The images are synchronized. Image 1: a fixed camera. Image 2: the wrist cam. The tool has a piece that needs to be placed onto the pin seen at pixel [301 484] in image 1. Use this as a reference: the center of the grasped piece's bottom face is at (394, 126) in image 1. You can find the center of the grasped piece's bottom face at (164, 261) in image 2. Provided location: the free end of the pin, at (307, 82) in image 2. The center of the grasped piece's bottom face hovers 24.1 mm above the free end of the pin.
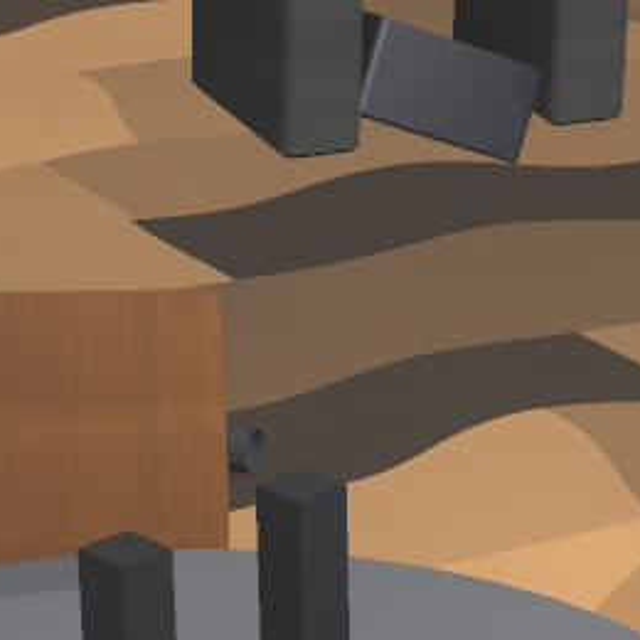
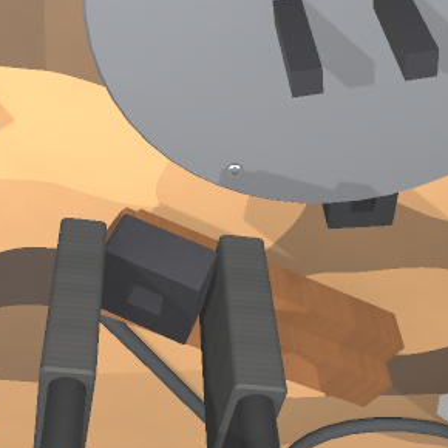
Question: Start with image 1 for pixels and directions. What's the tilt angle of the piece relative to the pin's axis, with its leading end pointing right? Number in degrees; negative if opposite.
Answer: -17

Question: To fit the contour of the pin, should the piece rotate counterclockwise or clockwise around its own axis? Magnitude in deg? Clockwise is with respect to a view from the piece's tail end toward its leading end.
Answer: counterclockwise, 18°

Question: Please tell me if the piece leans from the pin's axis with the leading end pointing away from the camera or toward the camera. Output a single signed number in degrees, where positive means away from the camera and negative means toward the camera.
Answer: -18

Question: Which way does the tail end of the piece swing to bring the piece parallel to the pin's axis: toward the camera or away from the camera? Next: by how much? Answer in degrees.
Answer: toward, 18°

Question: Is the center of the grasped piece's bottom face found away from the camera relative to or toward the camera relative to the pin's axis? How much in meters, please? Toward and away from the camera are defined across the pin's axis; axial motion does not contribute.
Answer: away, 0.037 m

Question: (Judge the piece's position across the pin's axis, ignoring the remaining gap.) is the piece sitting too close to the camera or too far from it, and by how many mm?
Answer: too far from the camera, 37 mm

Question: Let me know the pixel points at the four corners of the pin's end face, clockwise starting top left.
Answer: (255, 484), (302, 467), (346, 484), (299, 502)

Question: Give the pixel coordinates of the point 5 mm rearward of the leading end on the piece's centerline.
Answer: (407, 79)

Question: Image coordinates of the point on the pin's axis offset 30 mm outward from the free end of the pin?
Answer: (294, 186)

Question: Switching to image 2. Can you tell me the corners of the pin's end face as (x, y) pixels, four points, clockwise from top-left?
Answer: (290, 72), (322, 67), (323, 93), (292, 97)

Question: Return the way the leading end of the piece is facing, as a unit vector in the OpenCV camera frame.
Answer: [0.40, -0.67, 0.63]

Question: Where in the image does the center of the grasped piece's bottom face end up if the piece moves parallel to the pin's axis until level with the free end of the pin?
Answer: (162, 180)

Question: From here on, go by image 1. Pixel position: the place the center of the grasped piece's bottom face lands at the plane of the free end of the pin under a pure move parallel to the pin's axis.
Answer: (396, 348)

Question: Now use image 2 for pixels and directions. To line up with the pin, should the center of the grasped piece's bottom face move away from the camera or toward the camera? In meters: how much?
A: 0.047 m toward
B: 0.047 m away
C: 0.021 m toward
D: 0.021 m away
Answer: C

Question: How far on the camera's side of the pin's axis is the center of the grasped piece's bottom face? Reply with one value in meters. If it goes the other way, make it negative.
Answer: -0.021
